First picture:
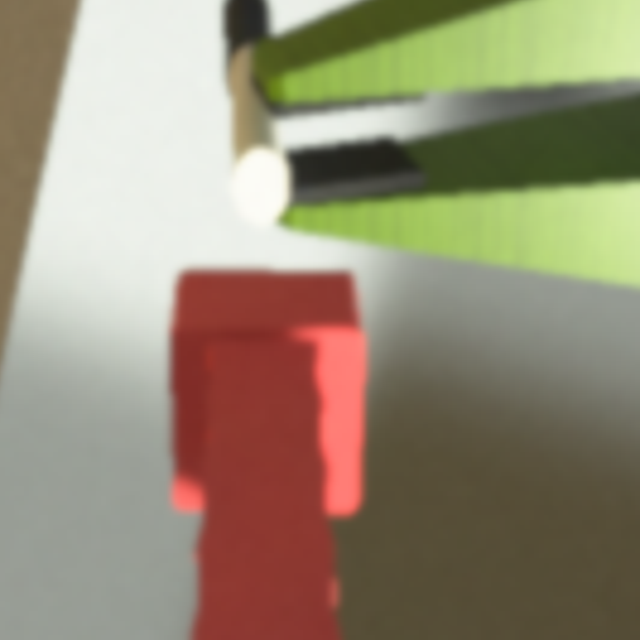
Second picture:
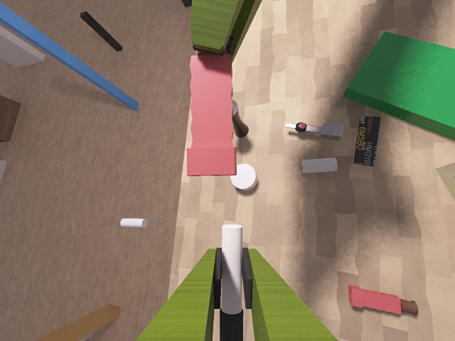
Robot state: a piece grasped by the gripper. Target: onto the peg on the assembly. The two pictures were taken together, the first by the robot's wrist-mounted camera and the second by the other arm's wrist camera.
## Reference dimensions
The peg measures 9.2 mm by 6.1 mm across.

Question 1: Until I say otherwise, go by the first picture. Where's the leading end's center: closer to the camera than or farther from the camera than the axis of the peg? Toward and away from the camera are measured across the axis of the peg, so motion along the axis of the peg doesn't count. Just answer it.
Farther
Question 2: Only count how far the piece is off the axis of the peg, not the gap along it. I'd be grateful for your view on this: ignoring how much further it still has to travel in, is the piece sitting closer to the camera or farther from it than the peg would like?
farther
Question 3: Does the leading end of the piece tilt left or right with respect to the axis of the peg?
Right
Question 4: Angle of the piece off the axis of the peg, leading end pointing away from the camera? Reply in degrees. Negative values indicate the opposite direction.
-1
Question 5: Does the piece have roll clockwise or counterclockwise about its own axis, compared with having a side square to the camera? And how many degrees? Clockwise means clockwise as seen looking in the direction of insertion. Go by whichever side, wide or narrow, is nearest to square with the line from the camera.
0°
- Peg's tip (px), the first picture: (260,187)
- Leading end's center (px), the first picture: (265,356)
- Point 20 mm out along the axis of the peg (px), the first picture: (267,268)
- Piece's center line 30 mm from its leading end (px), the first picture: (265,558)
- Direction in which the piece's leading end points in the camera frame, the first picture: [0.06, -0.44, 0.90]
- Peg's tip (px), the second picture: (232,226)
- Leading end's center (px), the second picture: (213,175)
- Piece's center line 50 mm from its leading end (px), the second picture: (212,67)
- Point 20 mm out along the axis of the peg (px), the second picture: (232,182)
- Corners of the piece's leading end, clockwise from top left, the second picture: (186,176), (236,175), (236,175), (195,176)
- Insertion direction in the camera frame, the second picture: [-0.01, 1.00, 0.01]
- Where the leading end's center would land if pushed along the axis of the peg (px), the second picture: (213,225)
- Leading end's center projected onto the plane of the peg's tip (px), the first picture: (257,254)
